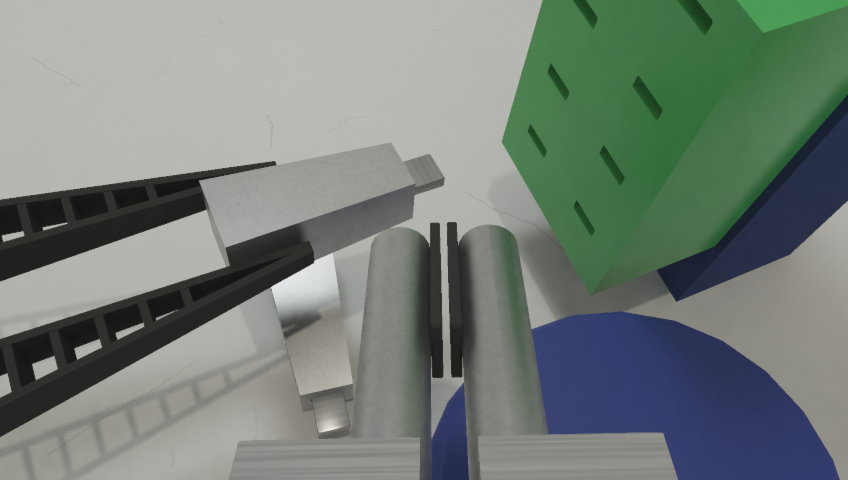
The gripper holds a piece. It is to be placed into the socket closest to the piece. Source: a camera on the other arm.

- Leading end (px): (436, 169)
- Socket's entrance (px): (537, 141)
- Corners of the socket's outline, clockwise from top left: (530, 123), (547, 150), (544, 158), (527, 131)
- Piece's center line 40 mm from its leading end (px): (259, 225)
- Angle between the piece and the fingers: 2°
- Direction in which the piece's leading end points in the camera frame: [0.90, -0.31, 0.29]
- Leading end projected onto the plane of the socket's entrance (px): (540, 135)

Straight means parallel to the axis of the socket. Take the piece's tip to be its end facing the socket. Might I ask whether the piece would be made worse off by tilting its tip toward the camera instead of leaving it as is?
No

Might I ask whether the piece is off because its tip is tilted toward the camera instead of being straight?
No

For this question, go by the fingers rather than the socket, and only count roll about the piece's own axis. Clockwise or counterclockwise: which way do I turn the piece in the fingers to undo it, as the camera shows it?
clockwise

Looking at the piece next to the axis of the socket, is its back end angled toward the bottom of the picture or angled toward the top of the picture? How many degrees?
Up, 1°

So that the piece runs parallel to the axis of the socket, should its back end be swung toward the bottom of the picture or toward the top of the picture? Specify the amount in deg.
Down, 1°

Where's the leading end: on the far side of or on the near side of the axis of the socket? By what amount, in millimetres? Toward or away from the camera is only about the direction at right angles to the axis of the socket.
Near side, 2.6 mm

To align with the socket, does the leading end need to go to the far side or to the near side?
Far side
